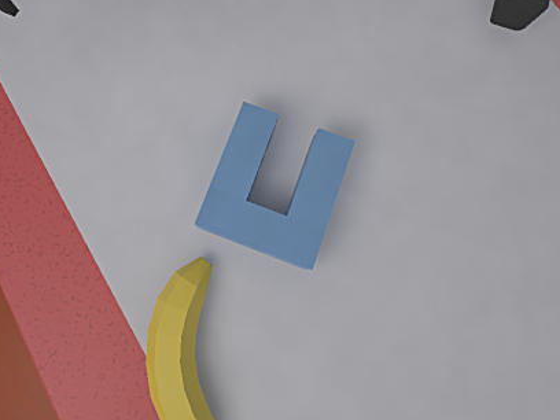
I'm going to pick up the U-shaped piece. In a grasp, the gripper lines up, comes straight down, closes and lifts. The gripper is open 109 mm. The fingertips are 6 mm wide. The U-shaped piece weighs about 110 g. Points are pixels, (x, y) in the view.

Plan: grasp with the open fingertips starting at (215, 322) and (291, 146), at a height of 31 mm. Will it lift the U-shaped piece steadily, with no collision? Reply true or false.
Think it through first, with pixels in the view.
Way in: clear.
Between the pads: nothing. They close 4 mm short of it.
Answer: false
